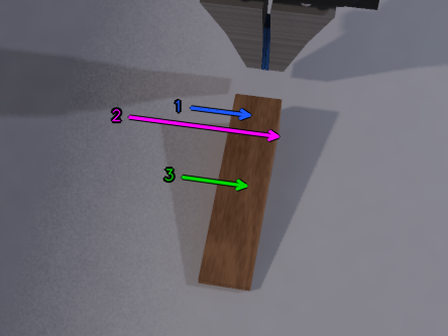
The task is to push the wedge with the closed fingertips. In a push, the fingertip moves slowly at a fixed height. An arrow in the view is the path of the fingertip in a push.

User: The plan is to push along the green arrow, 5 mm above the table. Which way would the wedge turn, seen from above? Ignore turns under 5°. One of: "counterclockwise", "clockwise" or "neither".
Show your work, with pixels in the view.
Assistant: The push goes from (183, 177) to (245, 185).
In the view, it goes mostly right.
The center of mass is at (246, 170).
The push's line passes below the center of mass.
Pushing right, below the center of mass, turns it counterclockwise.
Answer: counterclockwise
